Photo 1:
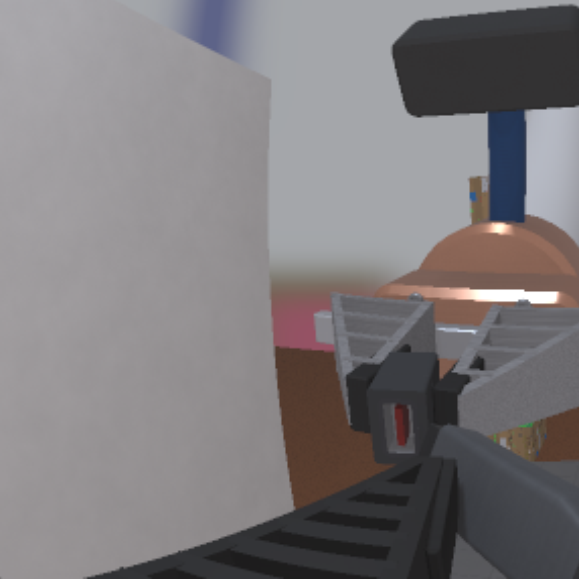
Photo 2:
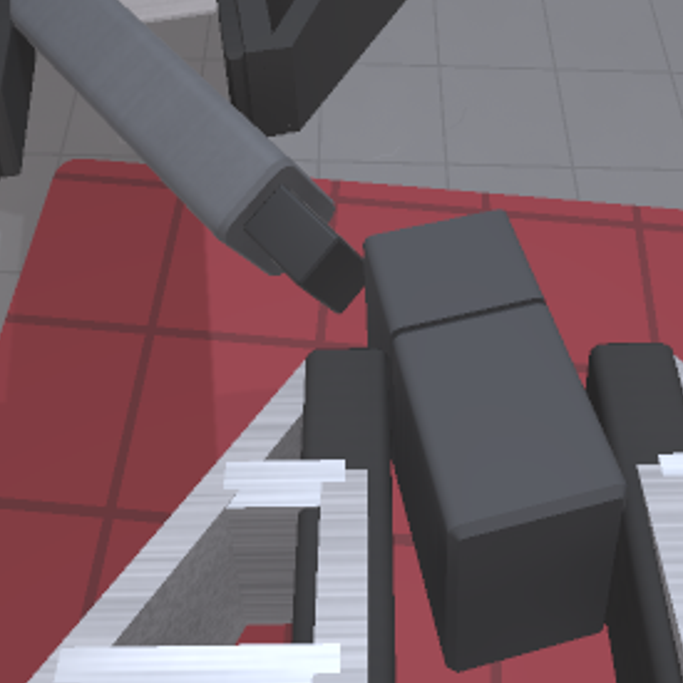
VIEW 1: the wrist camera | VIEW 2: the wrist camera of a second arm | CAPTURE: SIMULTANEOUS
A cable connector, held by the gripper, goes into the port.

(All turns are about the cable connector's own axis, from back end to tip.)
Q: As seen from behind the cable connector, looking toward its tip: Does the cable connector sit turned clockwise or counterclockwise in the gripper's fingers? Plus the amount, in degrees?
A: Clockwise, 24 degrees
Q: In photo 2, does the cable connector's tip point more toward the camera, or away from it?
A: Toward
